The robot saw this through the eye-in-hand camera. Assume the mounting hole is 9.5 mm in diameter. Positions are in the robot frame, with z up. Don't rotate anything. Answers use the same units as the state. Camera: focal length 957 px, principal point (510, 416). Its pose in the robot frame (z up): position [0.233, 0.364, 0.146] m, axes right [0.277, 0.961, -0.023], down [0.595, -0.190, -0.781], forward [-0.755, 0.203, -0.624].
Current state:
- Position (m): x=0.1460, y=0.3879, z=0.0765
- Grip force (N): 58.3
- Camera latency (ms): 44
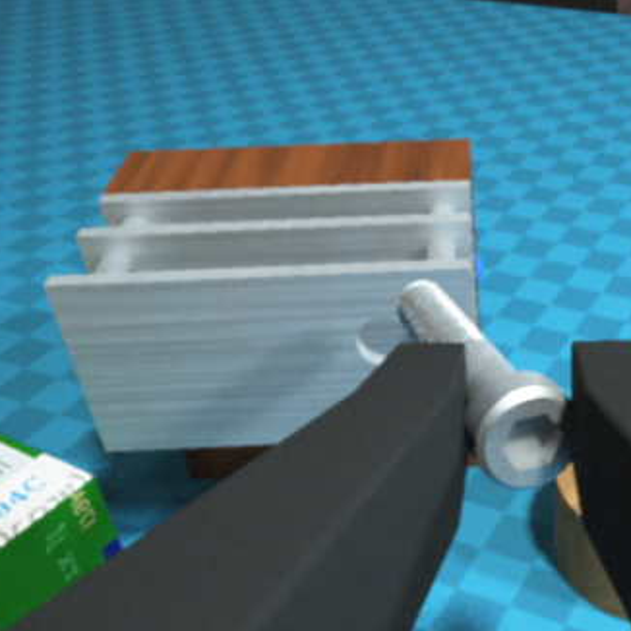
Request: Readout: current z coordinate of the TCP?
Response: 0.0765
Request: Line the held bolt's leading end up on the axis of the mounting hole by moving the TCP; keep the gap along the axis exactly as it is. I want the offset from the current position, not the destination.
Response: x=-0.0017, y=-0.0072, z=-0.0131
